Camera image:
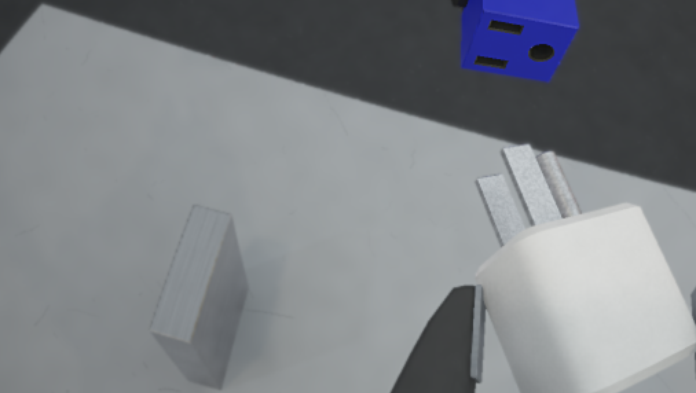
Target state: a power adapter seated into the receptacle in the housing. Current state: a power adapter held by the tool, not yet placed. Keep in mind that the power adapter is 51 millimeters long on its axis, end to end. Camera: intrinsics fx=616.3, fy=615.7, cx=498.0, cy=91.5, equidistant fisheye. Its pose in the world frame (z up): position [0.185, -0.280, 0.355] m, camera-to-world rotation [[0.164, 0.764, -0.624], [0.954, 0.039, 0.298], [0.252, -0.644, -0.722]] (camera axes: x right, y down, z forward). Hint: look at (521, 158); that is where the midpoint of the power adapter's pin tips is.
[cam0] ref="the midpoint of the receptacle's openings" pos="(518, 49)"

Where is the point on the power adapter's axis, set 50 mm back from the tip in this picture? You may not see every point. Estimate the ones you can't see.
(618, 383)

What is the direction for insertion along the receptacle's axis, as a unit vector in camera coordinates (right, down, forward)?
[-0.04, -0.78, 0.62]

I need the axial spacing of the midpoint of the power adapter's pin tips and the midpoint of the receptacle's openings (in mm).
32.0 mm

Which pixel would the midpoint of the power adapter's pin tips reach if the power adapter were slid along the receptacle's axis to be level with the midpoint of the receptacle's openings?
(513, 46)

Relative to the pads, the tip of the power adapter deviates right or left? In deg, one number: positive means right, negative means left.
-23

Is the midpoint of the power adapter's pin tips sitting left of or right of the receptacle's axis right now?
Left

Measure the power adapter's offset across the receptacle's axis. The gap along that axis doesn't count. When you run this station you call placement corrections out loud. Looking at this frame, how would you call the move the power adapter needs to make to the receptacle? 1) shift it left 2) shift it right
2

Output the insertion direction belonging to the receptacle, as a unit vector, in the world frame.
[-0.99, 0.12, 0.05]

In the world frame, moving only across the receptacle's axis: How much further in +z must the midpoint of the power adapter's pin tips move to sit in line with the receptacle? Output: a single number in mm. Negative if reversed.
-0.8

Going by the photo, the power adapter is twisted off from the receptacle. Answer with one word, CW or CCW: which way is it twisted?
CW

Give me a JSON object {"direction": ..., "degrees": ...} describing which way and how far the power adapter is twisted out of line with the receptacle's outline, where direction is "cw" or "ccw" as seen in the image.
{"direction": "cw", "degrees": 8}

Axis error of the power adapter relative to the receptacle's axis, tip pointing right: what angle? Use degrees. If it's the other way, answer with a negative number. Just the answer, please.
-18

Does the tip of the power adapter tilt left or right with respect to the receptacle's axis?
Left

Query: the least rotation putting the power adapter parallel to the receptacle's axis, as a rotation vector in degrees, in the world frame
[-1, -4, -21]

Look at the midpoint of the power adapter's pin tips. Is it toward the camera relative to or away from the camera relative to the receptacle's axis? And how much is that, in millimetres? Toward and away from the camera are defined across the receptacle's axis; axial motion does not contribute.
Toward, 1.2 mm

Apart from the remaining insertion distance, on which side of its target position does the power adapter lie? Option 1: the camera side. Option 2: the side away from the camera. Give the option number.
1

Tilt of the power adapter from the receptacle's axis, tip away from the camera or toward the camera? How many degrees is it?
Toward, 11°
